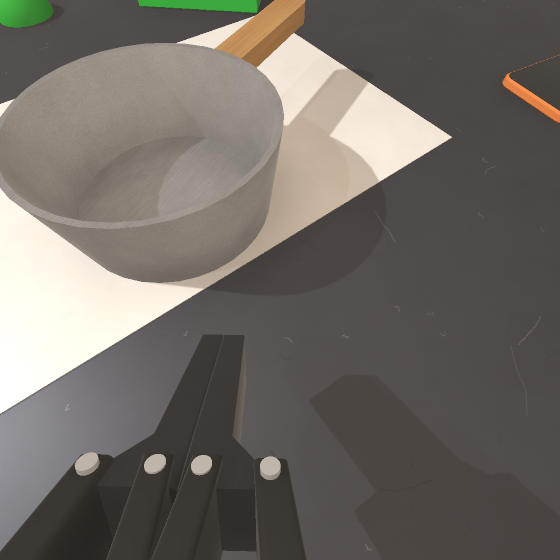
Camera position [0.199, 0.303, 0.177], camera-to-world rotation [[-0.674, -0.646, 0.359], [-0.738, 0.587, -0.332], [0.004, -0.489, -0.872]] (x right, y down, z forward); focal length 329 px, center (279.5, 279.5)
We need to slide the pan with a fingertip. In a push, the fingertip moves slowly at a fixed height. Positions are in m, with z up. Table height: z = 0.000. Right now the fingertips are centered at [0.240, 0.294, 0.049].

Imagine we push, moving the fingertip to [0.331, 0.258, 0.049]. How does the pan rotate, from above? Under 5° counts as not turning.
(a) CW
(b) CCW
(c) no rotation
c
